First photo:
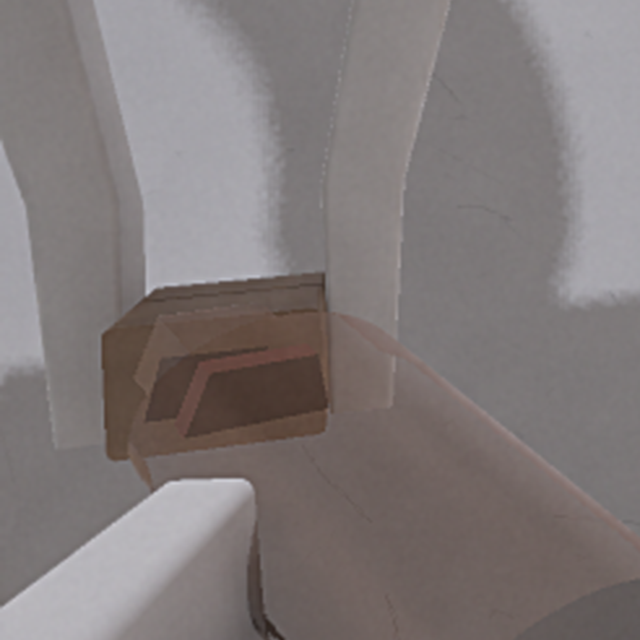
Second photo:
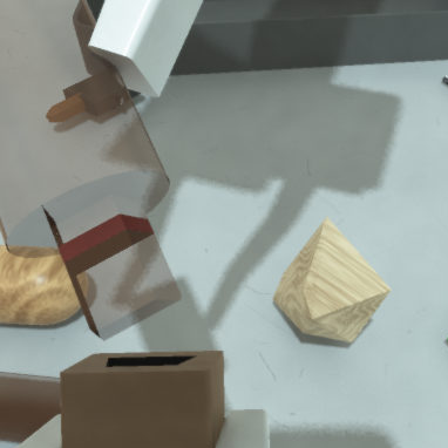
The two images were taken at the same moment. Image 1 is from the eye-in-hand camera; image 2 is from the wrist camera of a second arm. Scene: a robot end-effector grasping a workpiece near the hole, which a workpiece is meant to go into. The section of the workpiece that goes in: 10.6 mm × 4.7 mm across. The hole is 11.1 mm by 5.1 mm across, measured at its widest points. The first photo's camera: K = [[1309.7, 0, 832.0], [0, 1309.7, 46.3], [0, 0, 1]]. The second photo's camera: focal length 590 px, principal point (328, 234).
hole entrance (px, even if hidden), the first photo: (216, 382)
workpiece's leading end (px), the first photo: (205, 336)
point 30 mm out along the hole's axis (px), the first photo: (159, 482)
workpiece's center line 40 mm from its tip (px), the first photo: (465, 598)
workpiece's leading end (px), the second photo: (133, 318)
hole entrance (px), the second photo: (147, 361)
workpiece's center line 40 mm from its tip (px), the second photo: (21, 46)
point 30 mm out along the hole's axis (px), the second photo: (142, 111)
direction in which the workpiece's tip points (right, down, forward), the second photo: [0.46, 0.85, -0.27]
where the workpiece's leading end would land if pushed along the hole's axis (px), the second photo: (134, 370)
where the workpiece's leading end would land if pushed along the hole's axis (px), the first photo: (214, 324)

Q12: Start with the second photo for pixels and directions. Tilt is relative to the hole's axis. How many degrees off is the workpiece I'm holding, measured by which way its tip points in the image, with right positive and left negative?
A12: 19°

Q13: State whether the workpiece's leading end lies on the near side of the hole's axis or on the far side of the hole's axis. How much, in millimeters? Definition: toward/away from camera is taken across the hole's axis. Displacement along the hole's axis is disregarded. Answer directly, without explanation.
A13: near side, 4.7 mm

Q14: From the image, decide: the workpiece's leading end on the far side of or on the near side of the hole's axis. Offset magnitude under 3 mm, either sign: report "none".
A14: near side

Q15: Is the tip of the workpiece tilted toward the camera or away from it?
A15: toward

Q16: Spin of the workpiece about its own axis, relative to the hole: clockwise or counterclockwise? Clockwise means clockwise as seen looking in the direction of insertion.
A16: clockwise

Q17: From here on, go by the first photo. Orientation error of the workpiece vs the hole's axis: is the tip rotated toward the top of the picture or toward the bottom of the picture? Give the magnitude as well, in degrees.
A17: up, 15°
